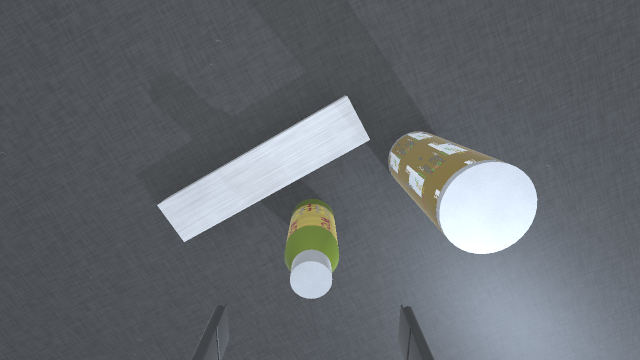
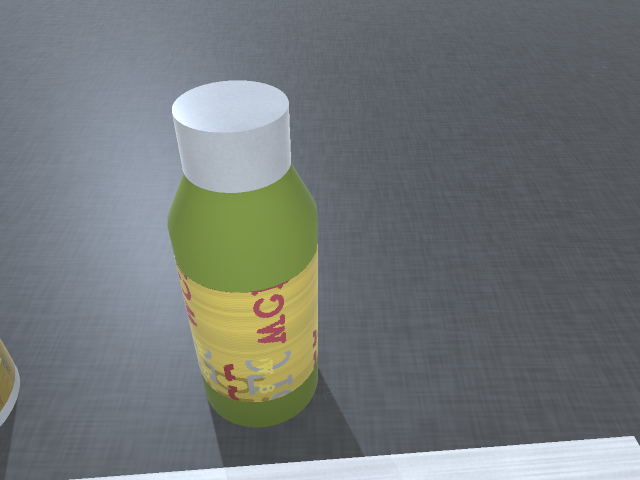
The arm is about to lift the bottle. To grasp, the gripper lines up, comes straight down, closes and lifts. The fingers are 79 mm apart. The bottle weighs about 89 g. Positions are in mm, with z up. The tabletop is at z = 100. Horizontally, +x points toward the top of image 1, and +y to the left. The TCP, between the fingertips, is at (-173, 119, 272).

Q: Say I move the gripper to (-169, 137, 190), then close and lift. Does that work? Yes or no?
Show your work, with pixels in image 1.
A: Open fingertips: (231, 238) and (344, 239)
Their height above the table: 90 mm
Way in: clear.
The fingers overlap it by 18 mm from their tips.
They only catch its edge, so the first finger pushes it aside.
Answer: No
